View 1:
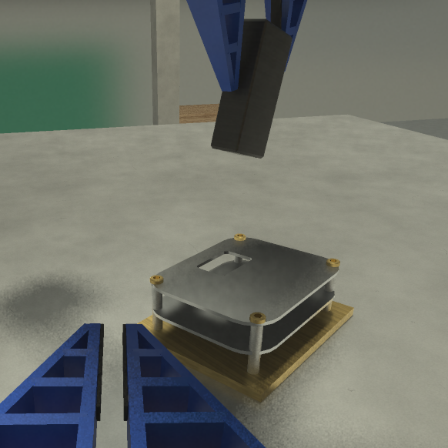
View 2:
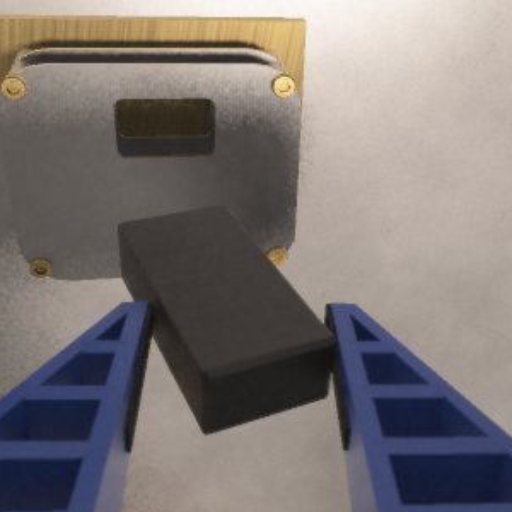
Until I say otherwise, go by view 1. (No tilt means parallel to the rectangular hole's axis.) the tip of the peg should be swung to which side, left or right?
right
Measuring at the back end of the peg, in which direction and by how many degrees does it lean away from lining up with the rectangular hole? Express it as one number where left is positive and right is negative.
-10°
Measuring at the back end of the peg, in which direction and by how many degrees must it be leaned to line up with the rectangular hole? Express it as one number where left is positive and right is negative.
+10°
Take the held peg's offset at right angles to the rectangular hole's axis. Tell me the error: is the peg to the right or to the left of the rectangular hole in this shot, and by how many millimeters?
To the right, 3.2 millimeters
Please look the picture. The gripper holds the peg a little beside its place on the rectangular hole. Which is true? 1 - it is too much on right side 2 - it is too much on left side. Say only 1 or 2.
1
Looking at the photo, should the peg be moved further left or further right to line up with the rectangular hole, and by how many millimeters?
Further left, 3.2 mm
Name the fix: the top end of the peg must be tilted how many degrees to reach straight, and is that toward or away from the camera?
13 degrees toward the camera
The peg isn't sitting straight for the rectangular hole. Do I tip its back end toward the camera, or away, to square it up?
Toward
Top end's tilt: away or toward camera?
away
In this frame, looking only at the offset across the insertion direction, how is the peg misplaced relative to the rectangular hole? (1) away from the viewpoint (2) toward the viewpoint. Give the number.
2
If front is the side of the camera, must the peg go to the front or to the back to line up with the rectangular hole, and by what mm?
To the back, 2.2 mm.
